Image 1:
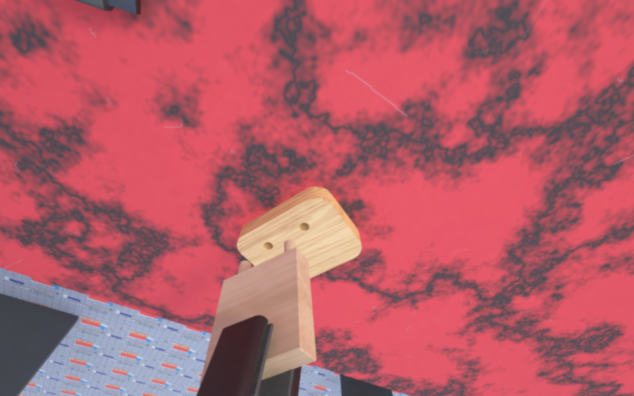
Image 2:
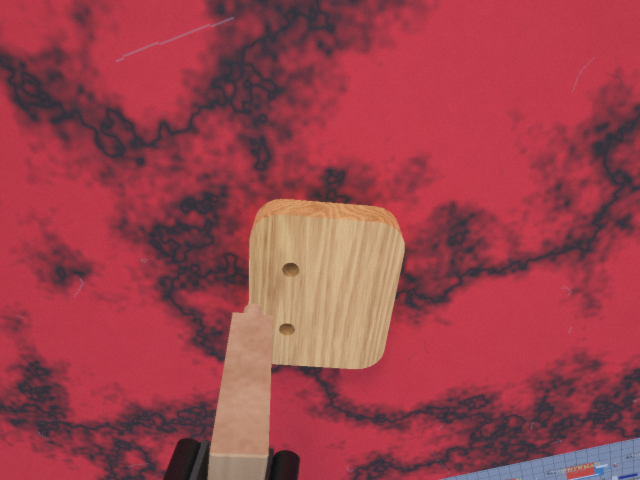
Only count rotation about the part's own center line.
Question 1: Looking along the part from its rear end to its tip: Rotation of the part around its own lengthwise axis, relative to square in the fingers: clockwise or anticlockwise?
clockwise
